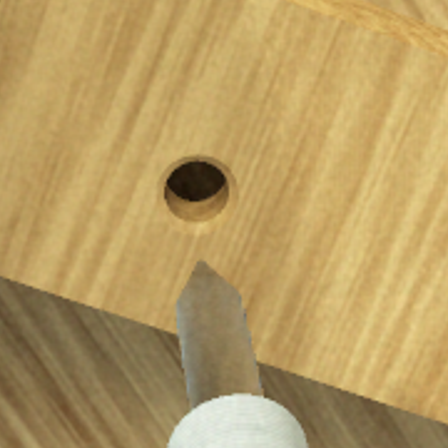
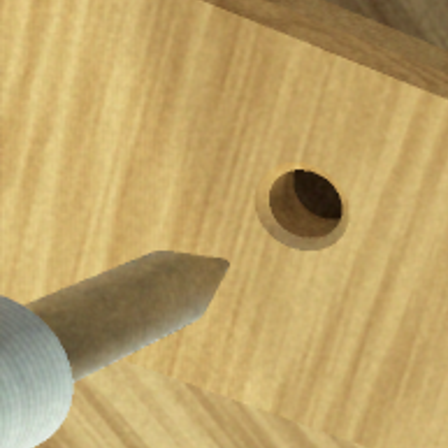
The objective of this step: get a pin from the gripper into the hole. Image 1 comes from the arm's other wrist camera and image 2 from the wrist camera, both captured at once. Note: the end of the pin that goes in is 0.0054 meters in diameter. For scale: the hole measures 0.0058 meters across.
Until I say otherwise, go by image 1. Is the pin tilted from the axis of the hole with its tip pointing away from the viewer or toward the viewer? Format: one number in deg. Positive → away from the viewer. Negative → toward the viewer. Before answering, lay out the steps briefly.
Tip at [200, 264]
20 mm back along its center line: [223, 384]
If it were straight, that would be at [205, 365]
The difference has a component of 20.8 px away from the viewer
At about 12.45 px/mm, that's 20.8 / 12.45 = 1.7 mm
Its back end leans asin(1.7 / 20) = 5° that way, so its tip points toward the viewer
Final answer: -5
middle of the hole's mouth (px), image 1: [196, 195]
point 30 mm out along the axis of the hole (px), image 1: [203, 329]
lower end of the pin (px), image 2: [224, 264]
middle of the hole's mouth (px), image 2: [302, 207]
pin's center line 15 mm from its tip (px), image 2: [119, 311]
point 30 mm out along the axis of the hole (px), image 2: [146, 325]
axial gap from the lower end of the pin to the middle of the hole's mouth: 16.3 mm
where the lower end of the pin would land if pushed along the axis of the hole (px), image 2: [301, 205]
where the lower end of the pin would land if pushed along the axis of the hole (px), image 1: [197, 196]
